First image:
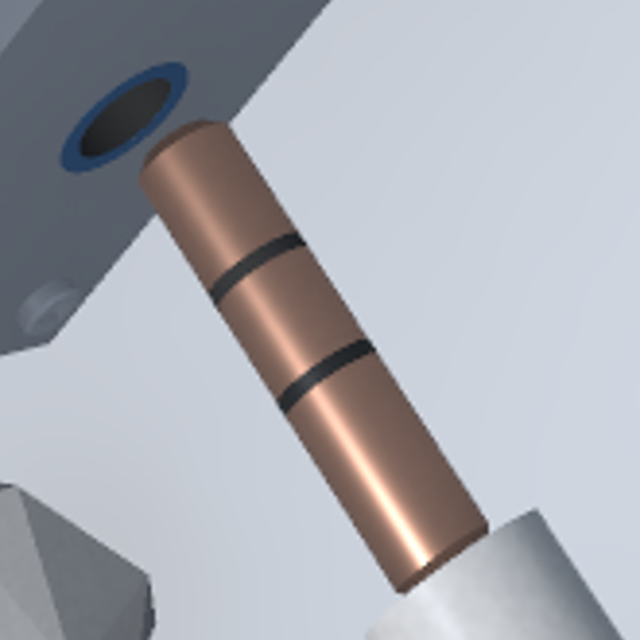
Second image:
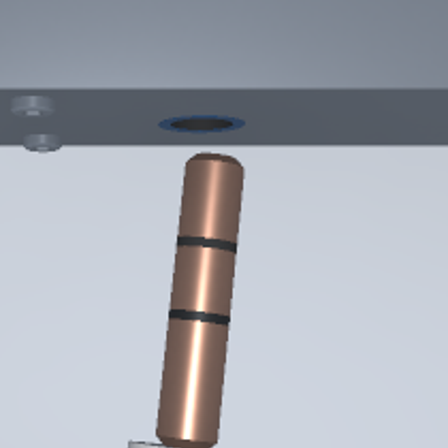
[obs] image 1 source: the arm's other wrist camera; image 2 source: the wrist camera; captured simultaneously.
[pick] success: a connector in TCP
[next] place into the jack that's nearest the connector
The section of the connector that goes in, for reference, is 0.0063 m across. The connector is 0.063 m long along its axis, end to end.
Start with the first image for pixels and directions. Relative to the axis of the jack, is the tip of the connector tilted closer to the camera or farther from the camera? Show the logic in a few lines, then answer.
If it were straight, the connector would be seen about 69° from end-on
It's seen about 73° from end-on
Its rear end leans 73 - 69 = 4° farther from the camera, so its tip points closer to the camera
=> Closer
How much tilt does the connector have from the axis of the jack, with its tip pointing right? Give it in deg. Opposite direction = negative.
6
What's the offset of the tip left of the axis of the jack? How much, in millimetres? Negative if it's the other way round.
-1.4
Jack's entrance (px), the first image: [125, 117]
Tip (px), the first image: [176, 142]
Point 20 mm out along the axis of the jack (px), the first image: [326, 367]
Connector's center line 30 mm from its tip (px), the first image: [452, 573]
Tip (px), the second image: [216, 157]
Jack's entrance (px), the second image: [201, 124]
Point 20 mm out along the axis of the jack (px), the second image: [205, 314]
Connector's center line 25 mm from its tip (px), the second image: [190, 397]
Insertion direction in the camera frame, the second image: [0.00, -0.96, 0.27]
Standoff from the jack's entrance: 3.5 mm
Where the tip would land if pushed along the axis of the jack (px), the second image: [215, 124]
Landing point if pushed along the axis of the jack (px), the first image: [141, 100]
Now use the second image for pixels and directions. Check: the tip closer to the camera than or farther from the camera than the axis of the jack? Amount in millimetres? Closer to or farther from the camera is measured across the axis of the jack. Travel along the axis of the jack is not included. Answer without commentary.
Farther, 0.4 mm
